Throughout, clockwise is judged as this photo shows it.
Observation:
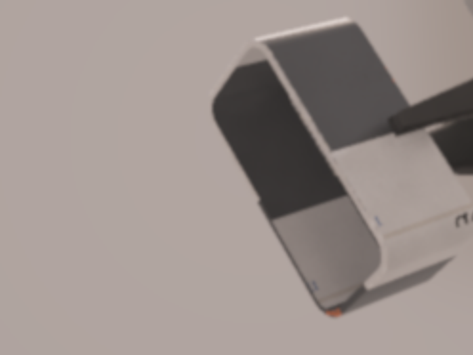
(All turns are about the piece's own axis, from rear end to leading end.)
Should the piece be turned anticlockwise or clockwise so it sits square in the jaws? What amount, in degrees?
7° clockwise
